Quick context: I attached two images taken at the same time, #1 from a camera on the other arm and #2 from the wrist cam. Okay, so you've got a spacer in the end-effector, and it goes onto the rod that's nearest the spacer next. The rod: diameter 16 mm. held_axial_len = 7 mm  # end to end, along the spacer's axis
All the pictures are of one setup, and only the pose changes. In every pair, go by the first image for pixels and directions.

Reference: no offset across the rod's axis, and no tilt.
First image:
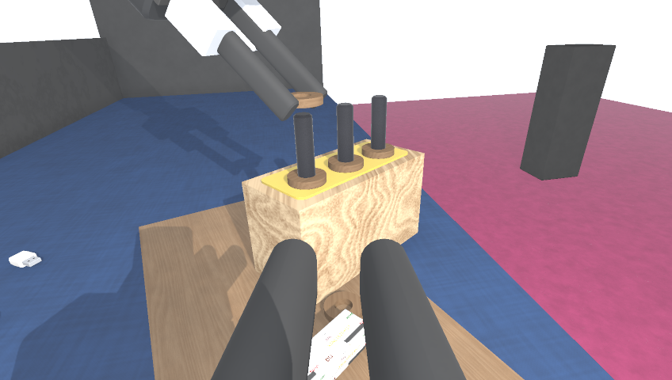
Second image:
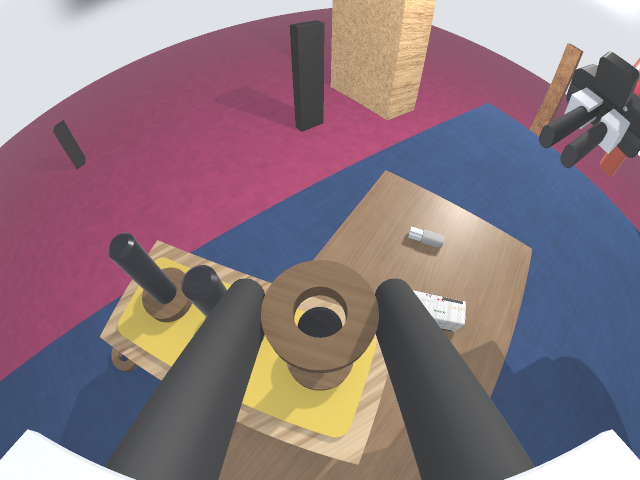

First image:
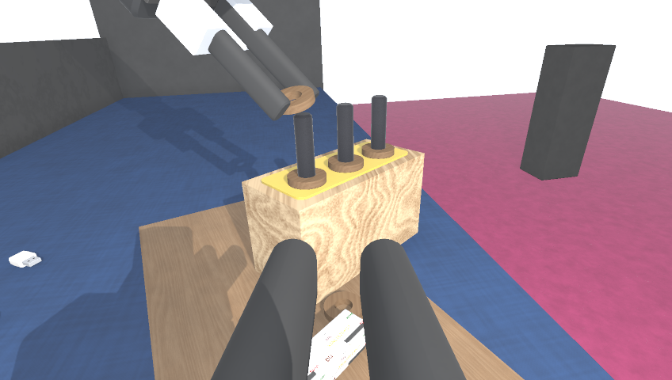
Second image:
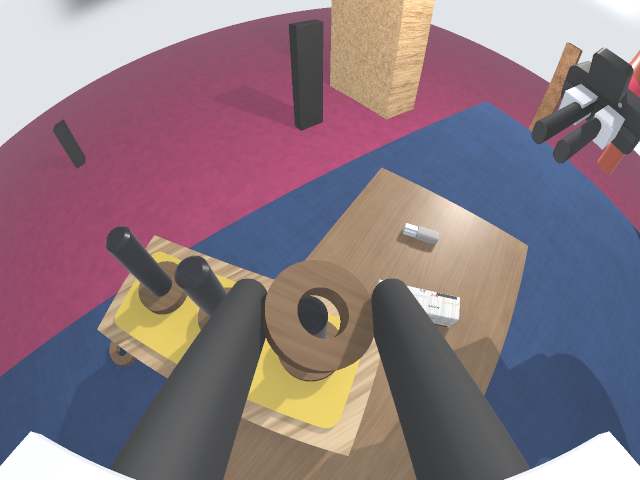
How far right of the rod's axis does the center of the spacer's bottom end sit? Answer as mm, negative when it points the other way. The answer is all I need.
-6

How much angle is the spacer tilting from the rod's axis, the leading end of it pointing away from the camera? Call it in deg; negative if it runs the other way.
15
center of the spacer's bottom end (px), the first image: (294, 103)
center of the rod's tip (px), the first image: (302, 113)
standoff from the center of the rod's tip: 9 mm

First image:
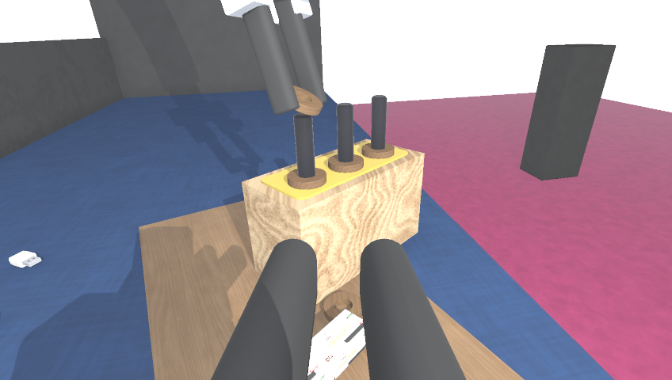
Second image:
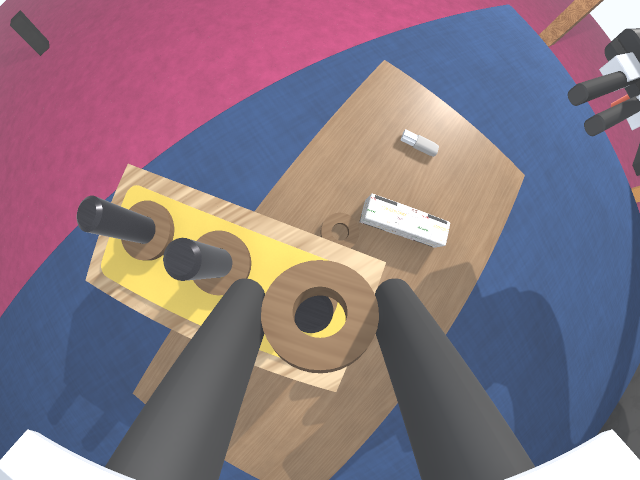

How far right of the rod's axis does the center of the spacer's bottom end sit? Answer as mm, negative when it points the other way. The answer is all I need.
-2

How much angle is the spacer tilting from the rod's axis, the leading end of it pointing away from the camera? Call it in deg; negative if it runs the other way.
11
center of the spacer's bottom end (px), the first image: (299, 103)
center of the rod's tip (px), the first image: (302, 113)
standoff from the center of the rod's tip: 9 mm

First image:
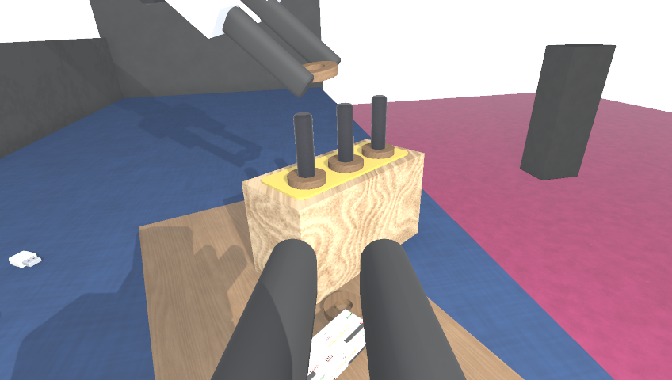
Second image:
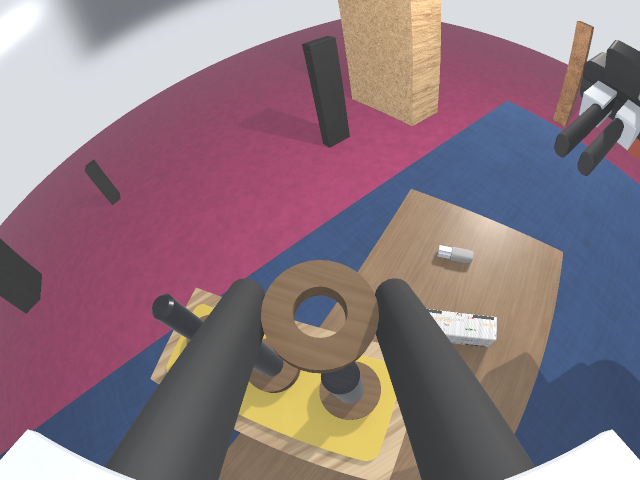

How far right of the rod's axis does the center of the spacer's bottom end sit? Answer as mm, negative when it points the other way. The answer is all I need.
13

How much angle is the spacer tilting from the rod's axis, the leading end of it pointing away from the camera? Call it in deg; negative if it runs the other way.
7
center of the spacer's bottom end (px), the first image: (316, 76)
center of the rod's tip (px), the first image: (302, 113)
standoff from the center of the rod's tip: 30 mm

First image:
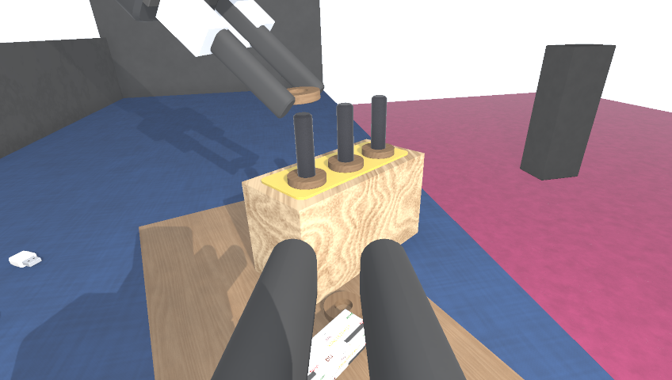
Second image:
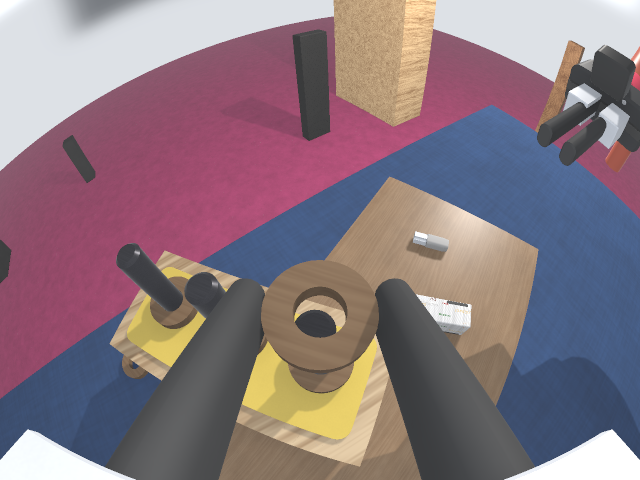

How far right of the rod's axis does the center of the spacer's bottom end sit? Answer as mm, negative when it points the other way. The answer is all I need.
-2

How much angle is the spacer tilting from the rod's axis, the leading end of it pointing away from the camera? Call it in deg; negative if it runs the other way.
1
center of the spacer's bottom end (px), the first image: (298, 99)
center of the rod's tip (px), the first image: (302, 113)
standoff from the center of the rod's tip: 12 mm

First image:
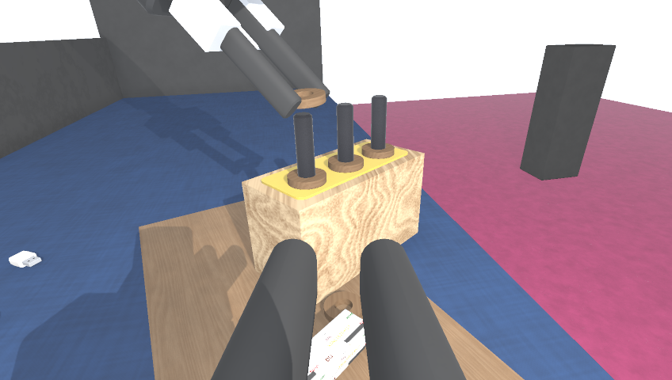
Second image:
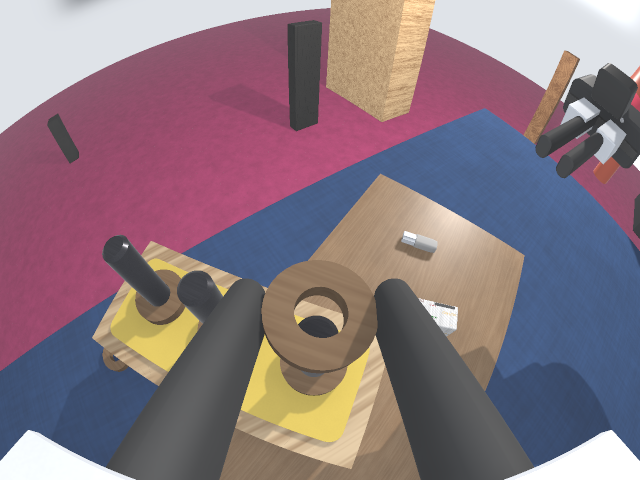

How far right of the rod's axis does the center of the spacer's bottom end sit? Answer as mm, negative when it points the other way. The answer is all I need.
2

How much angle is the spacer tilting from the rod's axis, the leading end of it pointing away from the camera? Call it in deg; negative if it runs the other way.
5
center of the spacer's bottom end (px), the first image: (304, 102)
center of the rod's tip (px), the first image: (302, 113)
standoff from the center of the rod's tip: 10 mm
